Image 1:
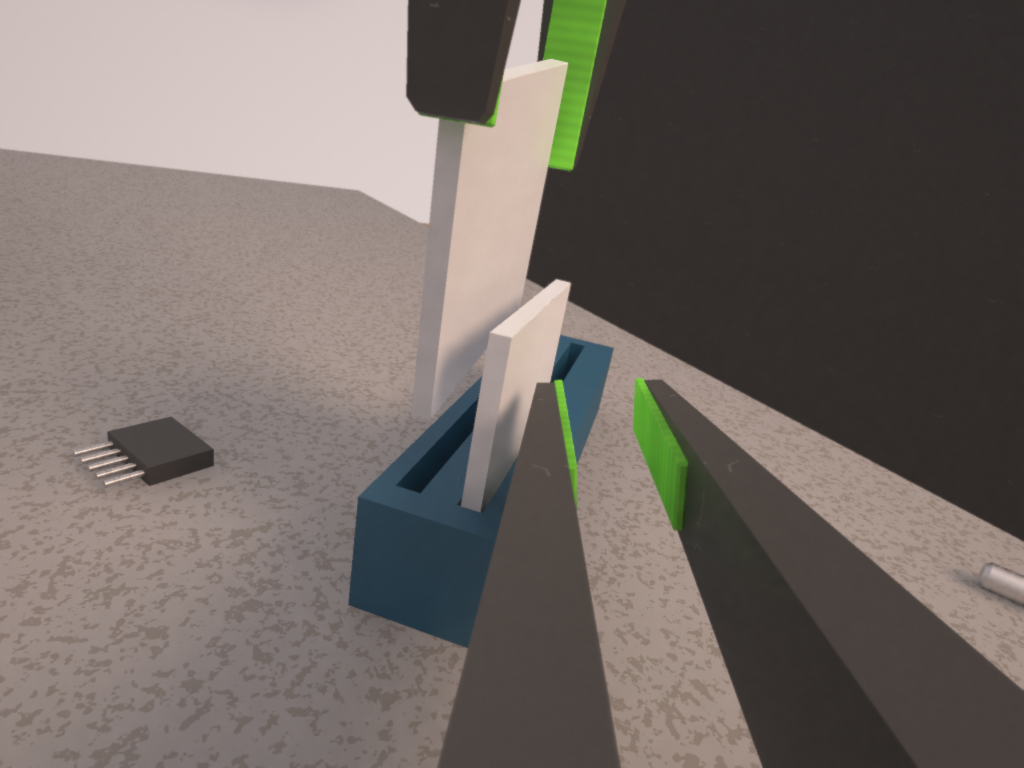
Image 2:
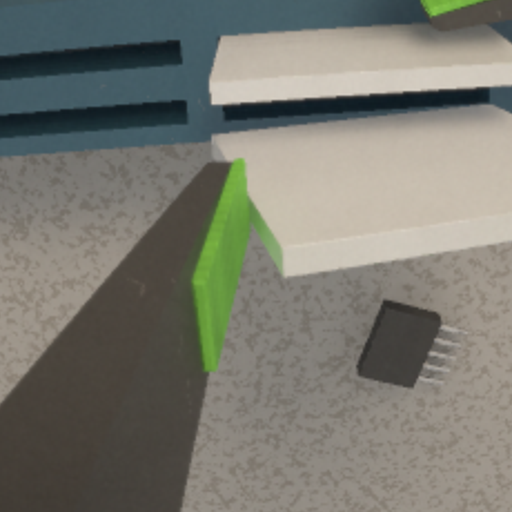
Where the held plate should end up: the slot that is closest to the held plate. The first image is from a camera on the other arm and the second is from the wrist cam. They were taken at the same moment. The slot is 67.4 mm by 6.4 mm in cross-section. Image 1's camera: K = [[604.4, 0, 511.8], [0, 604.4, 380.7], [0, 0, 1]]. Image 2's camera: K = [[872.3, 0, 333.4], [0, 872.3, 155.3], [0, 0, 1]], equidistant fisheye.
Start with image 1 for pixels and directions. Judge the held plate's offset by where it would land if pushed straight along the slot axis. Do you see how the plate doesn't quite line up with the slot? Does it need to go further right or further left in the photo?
It needs to go further left.
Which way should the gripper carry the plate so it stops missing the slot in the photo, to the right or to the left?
It should carry it to the left.
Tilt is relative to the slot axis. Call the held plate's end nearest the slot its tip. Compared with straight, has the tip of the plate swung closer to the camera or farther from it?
farther
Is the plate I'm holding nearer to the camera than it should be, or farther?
It's farther than it should be.
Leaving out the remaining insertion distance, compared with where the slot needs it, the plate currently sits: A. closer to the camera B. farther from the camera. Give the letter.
B
